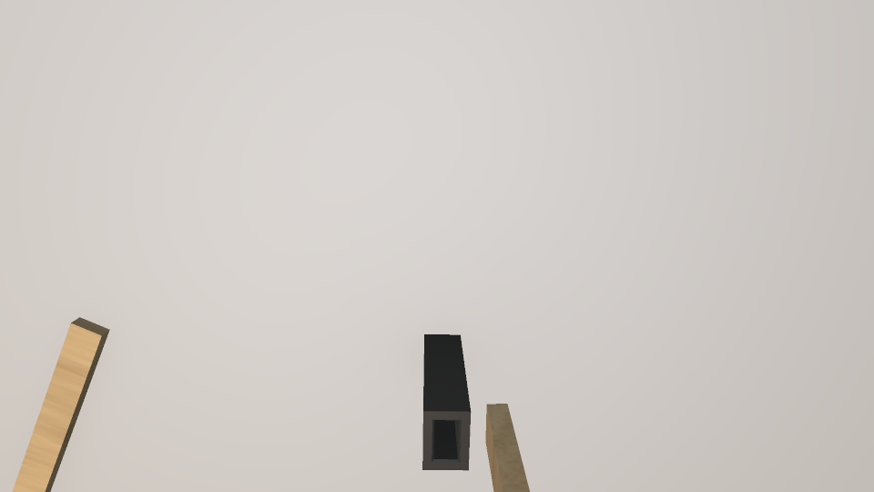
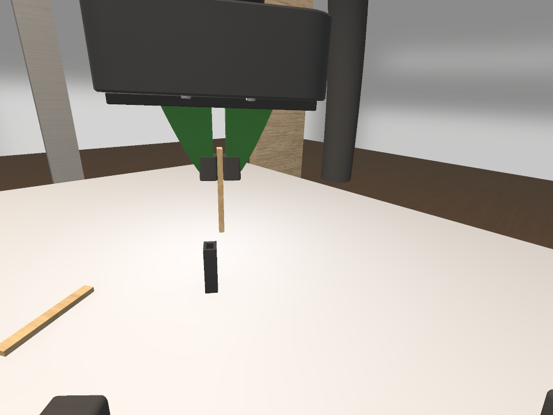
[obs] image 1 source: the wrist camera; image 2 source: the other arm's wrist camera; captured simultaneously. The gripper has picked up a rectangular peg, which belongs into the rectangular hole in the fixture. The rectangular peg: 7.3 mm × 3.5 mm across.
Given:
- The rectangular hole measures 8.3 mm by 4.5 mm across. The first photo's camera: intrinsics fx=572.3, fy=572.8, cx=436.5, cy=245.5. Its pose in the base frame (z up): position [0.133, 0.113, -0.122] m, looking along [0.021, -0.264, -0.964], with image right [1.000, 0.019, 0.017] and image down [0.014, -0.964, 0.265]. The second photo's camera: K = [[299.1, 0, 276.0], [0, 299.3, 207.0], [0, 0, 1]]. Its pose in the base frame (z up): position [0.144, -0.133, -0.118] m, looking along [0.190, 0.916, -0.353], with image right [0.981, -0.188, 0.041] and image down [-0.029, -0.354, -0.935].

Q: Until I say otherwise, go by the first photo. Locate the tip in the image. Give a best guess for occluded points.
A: (496, 423)

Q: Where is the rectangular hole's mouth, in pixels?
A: (446, 441)

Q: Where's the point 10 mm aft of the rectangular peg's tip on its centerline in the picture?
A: (504, 460)

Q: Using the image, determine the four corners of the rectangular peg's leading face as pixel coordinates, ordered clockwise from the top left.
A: (486, 403), (507, 403), (506, 441), (485, 441)

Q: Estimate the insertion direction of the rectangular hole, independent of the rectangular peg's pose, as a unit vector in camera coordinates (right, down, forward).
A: [-0.02, -0.26, 0.96]

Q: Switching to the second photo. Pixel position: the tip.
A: (221, 230)

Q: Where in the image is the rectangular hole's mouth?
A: (209, 245)

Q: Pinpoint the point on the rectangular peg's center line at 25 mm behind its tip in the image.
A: (220, 196)

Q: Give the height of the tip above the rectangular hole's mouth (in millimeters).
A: 7.0

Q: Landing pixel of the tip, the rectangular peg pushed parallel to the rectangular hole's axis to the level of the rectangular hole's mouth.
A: (221, 239)

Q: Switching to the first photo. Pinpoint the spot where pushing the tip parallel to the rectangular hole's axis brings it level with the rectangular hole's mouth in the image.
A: (491, 401)

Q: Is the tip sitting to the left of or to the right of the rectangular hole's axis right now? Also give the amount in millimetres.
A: 9.2 mm right

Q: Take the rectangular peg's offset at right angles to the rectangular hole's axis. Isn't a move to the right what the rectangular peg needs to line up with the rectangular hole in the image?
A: No

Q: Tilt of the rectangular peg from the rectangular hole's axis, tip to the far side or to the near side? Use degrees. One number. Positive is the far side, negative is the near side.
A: 0.0

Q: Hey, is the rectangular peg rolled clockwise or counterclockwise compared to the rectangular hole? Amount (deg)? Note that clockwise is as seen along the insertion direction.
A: 1.0° counterclockwise

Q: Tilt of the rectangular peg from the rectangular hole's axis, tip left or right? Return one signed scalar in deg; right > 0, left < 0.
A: 0.0

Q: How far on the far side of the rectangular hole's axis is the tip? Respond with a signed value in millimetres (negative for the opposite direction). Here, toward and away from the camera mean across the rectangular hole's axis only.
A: -7.1

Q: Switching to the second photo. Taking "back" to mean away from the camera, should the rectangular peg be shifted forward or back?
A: forward
